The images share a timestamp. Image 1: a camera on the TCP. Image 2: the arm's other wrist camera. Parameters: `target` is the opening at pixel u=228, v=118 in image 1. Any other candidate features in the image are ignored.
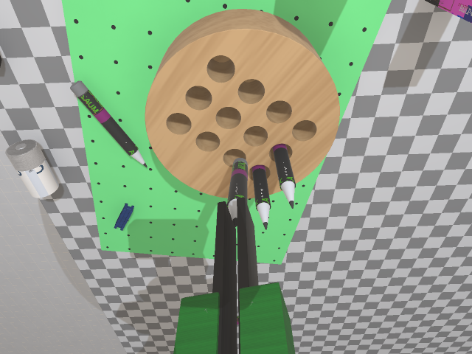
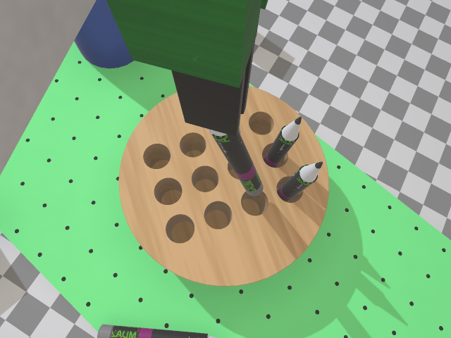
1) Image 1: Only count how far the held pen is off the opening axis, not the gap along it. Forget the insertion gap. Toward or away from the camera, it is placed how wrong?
Too far away from the camera
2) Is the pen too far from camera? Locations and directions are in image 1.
Yes
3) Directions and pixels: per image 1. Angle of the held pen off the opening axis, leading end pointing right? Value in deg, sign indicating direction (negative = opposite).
2.8
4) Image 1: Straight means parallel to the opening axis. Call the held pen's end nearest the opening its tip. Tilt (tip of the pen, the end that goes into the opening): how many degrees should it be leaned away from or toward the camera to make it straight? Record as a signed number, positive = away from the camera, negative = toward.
-20.5°
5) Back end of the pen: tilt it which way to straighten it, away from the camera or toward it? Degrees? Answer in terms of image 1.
Away from the camera, 20.5°
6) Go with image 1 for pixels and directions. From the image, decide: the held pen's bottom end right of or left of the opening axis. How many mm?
Right, 7 mm
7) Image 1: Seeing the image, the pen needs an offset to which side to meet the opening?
The left
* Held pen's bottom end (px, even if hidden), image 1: (240, 164)
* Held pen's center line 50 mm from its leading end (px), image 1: (238, 189)
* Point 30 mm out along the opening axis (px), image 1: (228, 141)
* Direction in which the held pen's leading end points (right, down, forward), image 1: [0.04, -0.33, 0.94]
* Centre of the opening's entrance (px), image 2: (205, 178)
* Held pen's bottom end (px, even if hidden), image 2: (254, 188)
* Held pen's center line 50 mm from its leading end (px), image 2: (235, 152)
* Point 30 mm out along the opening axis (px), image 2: (205, 165)
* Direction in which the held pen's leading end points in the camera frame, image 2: [0.27, 0.41, 0.87]
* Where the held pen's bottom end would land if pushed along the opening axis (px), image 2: (251, 193)
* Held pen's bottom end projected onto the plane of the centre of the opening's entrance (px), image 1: (239, 153)
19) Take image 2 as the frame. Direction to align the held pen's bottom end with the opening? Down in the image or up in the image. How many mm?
Up, 9 mm
